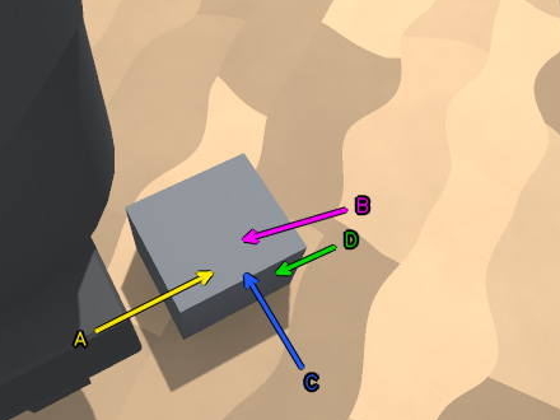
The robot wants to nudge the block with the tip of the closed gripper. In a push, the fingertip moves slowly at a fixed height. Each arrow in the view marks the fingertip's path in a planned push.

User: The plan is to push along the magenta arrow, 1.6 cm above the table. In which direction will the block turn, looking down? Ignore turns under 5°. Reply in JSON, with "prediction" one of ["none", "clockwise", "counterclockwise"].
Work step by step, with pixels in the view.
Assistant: The push goes from (345, 210) to (245, 239).
In the view, it goes mostly left.
The center of mass is at (213, 247).
The push's line passes through the center of mass.
Pushing left, through the center of mass, slides it with almost no turn.
Answer: {"prediction": "none"}
